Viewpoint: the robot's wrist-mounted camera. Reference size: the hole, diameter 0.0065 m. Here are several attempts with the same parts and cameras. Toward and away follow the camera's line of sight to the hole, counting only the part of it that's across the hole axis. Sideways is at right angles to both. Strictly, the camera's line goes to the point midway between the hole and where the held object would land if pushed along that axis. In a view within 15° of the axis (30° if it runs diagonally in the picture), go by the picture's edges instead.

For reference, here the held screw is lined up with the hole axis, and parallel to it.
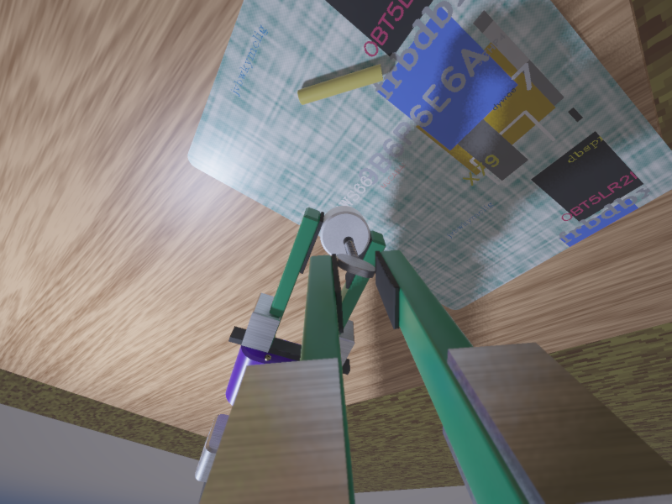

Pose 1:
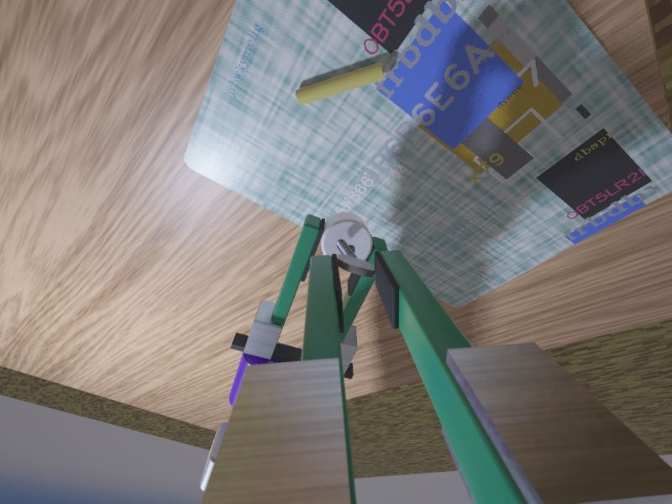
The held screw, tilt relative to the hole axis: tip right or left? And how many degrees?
9 deg left

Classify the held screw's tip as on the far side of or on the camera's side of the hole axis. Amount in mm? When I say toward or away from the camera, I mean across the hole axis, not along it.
6 mm to the camera's side
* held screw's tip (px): (340, 243)
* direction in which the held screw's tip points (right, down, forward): [-0.22, -0.34, 0.92]

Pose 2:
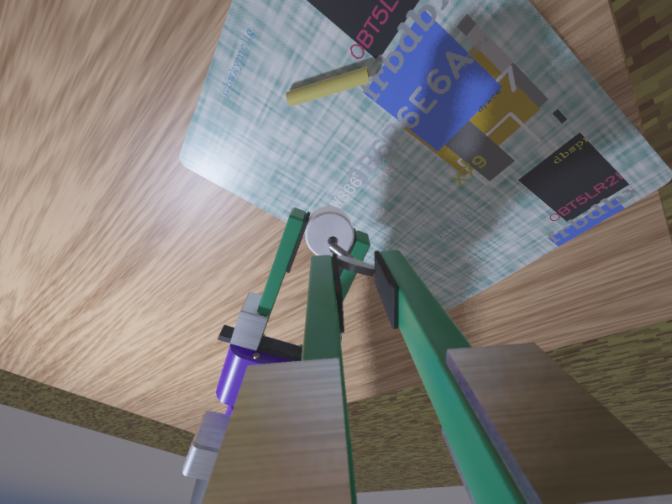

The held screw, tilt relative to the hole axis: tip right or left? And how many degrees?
17 deg left

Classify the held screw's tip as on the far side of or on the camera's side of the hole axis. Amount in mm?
0 mm
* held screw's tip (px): (333, 247)
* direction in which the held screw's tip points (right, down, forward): [-0.35, -0.26, 0.90]

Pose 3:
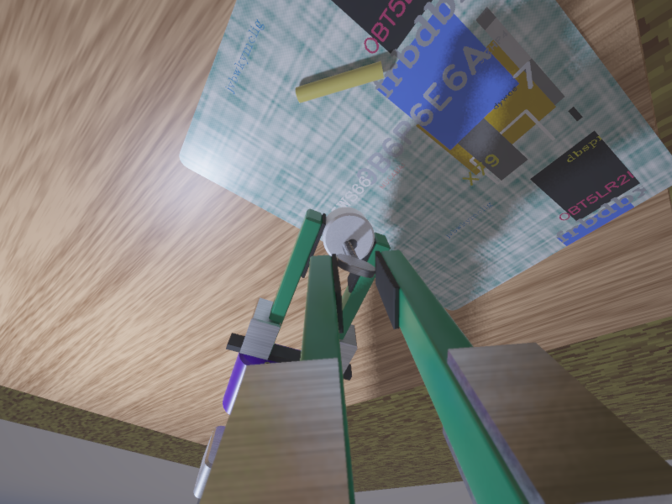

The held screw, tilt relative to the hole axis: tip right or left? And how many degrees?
1 deg left
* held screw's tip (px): (347, 245)
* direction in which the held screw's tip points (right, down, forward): [-0.10, -0.30, 0.95]

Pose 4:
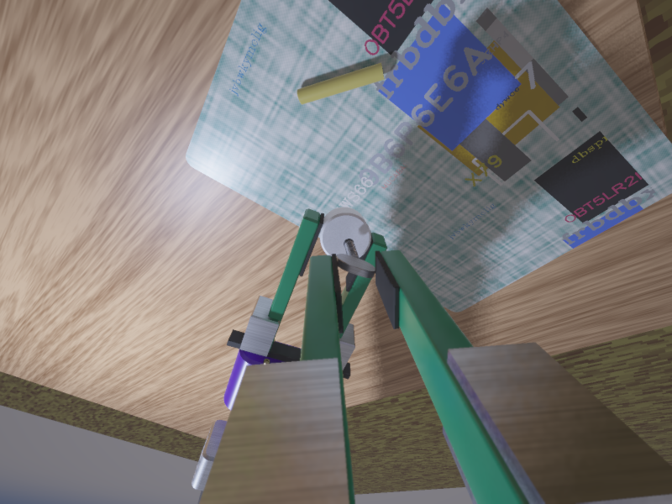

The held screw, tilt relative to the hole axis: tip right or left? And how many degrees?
0 deg

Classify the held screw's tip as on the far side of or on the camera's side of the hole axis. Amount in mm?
0 mm
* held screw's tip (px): (349, 245)
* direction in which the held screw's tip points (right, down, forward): [-0.05, -0.31, 0.95]

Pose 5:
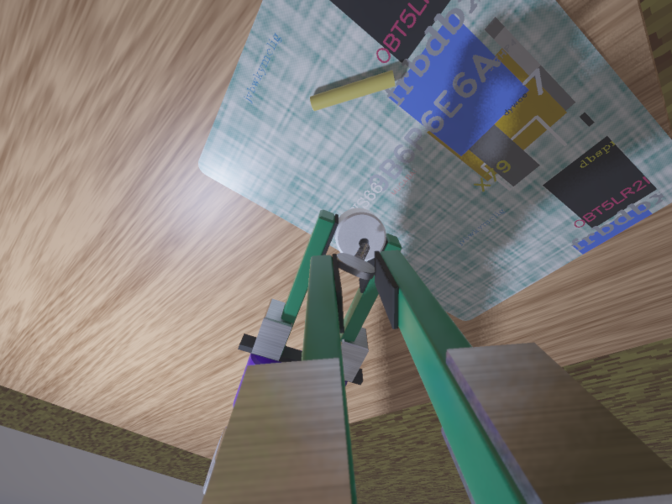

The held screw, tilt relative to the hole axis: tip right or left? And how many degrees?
15 deg right

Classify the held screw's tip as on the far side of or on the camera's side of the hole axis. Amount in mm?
1 mm to the far side
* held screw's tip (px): (365, 247)
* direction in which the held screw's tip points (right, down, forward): [0.23, -0.27, 0.93]

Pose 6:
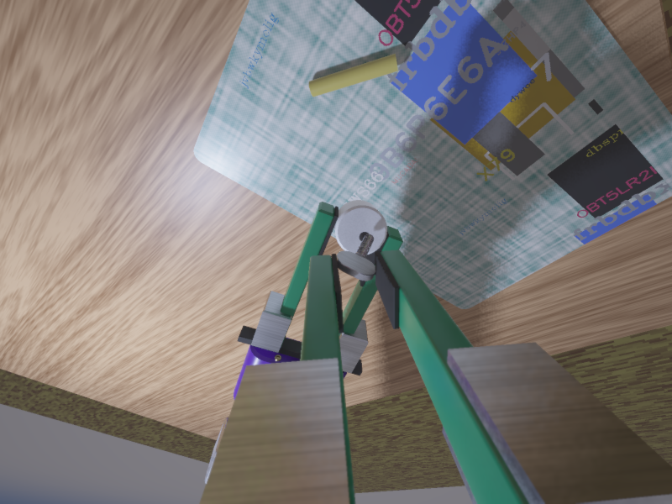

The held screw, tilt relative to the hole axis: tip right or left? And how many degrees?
22 deg right

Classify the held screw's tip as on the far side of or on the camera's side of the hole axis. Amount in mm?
1 mm to the far side
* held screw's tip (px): (369, 238)
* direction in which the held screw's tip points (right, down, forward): [0.29, -0.43, 0.86]

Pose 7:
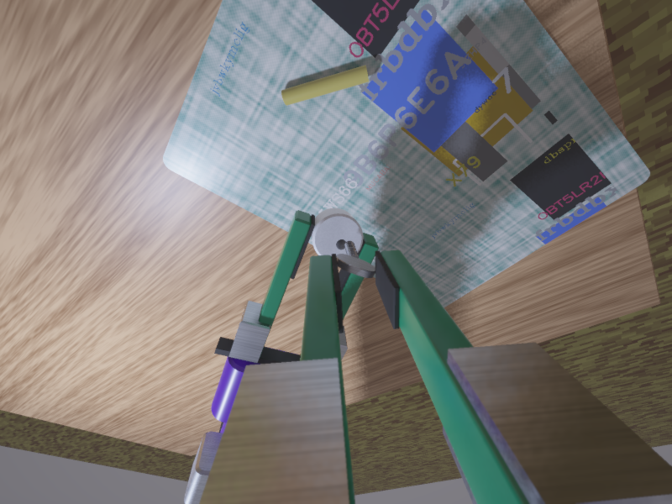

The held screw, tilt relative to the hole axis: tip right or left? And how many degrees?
5 deg right
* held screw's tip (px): (349, 245)
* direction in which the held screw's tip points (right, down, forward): [-0.05, -0.31, 0.95]
